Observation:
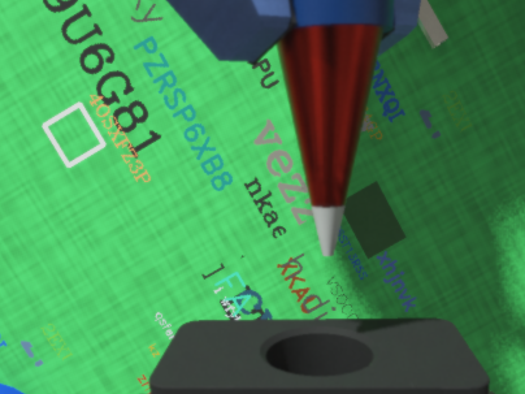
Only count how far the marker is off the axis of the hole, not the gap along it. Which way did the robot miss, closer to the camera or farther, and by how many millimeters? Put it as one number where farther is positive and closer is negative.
+0.9 mm

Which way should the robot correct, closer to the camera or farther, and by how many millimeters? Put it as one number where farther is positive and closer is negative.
-0.9 mm

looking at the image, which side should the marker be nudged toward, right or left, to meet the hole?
left
